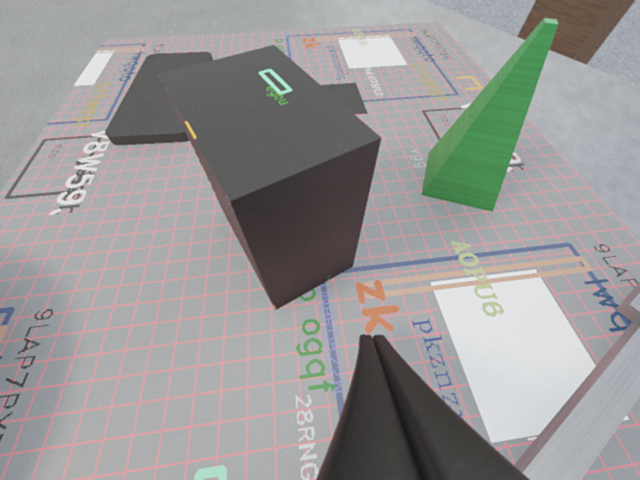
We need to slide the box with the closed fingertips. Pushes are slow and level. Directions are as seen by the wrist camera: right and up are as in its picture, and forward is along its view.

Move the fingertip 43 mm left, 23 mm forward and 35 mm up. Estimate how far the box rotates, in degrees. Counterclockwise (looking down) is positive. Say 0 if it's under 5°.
-11

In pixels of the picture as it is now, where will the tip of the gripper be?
[286, 269]

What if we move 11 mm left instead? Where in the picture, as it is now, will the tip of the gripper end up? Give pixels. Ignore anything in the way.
[348, 348]

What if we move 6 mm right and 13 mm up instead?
[383, 320]

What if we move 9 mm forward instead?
[367, 341]

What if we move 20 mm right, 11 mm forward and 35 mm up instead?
[406, 272]

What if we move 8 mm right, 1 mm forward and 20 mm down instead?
[387, 390]
